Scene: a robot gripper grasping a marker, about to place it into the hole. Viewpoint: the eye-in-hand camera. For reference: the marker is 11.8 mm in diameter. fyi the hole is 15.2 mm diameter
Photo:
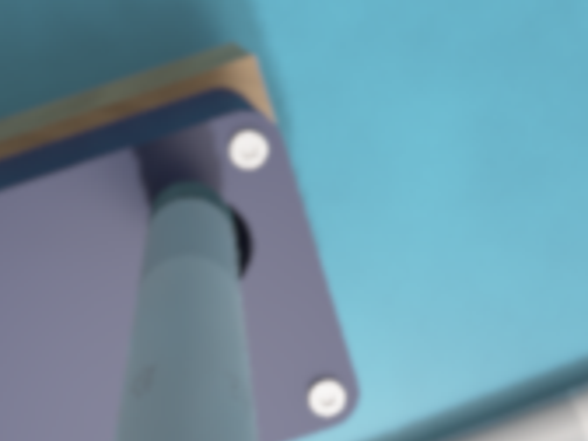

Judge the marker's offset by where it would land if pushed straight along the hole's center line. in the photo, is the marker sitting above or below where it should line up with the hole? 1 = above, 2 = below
1
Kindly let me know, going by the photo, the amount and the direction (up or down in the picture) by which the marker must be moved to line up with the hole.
Down, 5 mm
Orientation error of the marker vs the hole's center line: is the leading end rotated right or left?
right
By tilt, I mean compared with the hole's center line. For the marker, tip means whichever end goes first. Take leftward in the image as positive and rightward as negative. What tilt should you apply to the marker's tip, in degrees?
5°
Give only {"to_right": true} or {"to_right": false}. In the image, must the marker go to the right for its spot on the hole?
{"to_right": true}
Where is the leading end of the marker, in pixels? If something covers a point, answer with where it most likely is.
(190,221)
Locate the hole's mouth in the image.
(202,247)
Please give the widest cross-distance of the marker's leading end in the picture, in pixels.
69 px
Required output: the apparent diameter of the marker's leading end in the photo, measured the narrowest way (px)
67 px
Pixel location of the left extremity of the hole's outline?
(151,248)
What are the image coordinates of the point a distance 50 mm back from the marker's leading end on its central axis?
(188,312)
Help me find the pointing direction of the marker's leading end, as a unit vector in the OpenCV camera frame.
[0.01, -0.24, 0.97]
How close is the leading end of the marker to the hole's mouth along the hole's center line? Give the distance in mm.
Unclear when looking along the axis: probably 0 to 14 mm. A look from the side would help.
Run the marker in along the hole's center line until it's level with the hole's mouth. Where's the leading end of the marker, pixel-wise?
(185,211)
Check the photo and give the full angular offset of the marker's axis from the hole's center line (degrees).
5°
